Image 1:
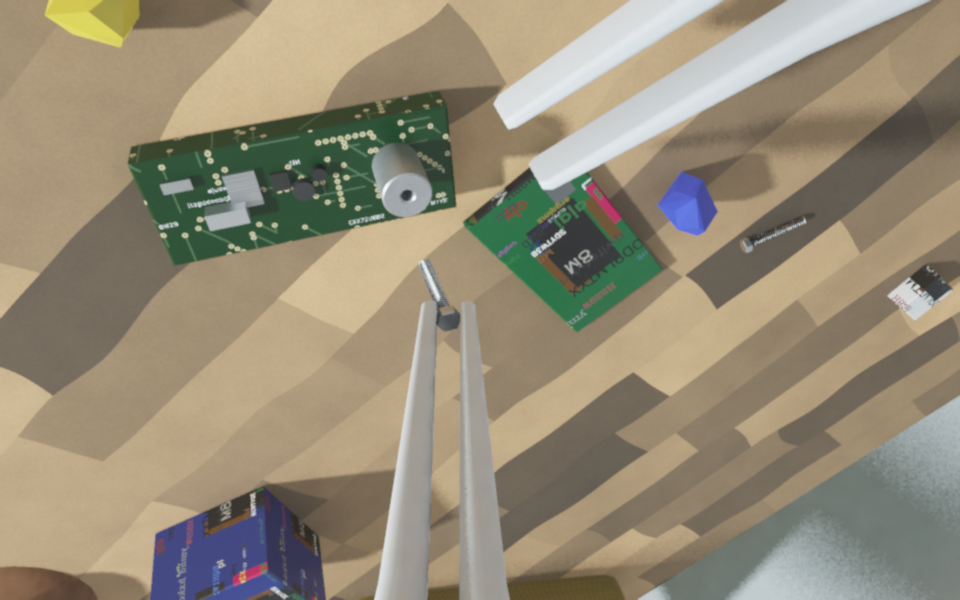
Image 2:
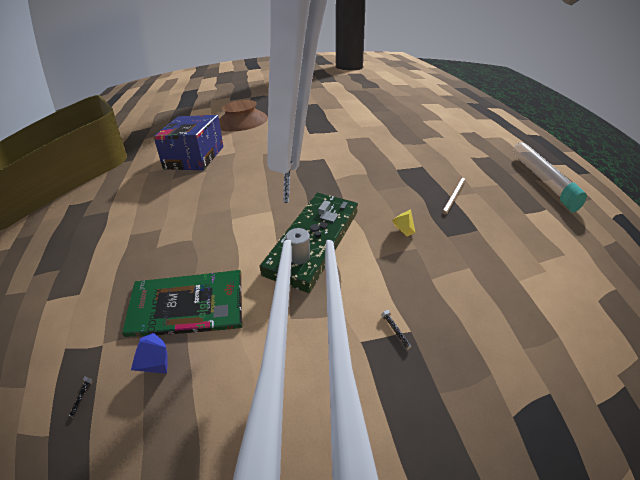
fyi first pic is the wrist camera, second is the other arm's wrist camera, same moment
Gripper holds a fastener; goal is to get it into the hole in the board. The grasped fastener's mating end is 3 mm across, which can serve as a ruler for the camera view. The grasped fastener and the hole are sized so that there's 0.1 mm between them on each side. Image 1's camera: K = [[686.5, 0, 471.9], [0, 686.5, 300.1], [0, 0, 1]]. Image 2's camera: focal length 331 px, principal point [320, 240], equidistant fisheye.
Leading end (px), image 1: [424, 264]
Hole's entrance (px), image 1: [407, 196]
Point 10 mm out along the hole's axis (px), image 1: [416, 218]
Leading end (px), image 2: [286, 201]
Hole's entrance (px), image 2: [297, 235]
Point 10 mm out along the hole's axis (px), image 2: [296, 220]
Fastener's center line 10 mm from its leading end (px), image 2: [286, 185]
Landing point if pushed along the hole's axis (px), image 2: [288, 231]
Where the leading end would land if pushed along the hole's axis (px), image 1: [407, 216]
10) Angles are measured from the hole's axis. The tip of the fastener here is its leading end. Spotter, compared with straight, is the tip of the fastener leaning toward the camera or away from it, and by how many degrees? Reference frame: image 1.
Away from the camera, 7°
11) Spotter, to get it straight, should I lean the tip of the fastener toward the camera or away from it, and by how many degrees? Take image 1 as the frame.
Toward the camera, 7°
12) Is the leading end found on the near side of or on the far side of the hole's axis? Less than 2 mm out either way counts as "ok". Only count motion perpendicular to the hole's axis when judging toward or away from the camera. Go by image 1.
Far side
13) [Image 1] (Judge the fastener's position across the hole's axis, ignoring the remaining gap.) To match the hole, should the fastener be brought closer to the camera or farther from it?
Closer
